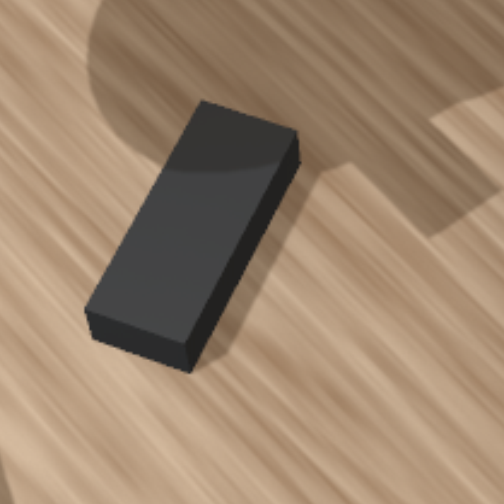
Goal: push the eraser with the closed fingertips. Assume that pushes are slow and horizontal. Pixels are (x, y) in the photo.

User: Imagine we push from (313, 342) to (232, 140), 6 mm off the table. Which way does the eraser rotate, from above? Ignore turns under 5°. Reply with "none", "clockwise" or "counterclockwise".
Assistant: counterclockwise

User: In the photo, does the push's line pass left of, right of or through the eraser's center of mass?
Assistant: Right of it

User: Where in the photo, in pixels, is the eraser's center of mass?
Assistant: (196, 233)

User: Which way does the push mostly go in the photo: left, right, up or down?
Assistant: up
